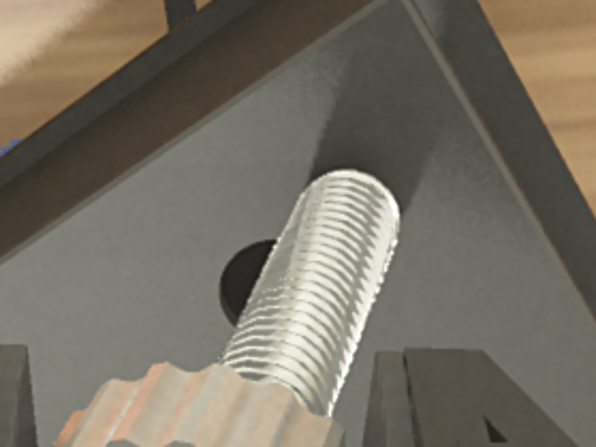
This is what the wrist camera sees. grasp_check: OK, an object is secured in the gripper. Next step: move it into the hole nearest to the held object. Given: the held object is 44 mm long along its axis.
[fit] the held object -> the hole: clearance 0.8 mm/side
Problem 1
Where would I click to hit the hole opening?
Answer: (277, 293)

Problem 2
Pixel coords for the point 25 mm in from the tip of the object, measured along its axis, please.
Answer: (269, 396)

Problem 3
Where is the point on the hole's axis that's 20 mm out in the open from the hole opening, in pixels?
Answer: (258, 445)

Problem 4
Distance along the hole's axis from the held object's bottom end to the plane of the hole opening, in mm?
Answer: 1.8 mm

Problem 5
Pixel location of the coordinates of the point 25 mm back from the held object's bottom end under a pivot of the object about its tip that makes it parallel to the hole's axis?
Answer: (336, 417)

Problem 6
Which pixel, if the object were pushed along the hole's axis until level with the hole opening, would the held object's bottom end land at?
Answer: (349, 207)

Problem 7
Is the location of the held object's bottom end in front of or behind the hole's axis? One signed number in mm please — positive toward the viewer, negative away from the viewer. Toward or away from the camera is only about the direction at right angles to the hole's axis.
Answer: 7.8

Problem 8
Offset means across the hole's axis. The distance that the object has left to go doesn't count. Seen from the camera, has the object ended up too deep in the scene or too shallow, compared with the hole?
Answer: Too shallow

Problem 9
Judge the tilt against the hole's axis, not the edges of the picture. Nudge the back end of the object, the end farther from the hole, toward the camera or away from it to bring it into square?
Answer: Away from it

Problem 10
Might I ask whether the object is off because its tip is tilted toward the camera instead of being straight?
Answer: No
